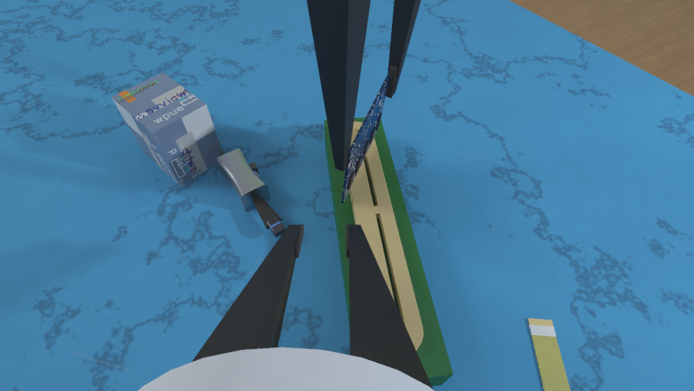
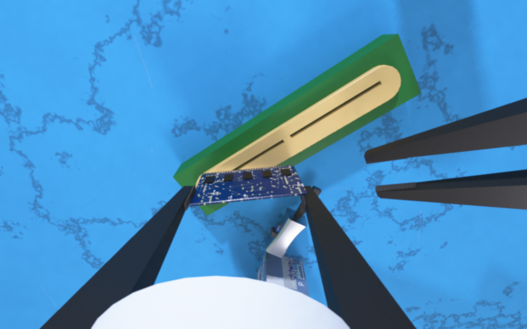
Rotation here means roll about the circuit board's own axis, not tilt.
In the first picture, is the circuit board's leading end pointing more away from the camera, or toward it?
Away
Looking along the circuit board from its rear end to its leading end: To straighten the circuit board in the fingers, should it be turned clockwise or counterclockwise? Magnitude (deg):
Clockwise, 5°
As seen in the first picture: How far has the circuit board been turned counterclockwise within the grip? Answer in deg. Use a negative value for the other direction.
5
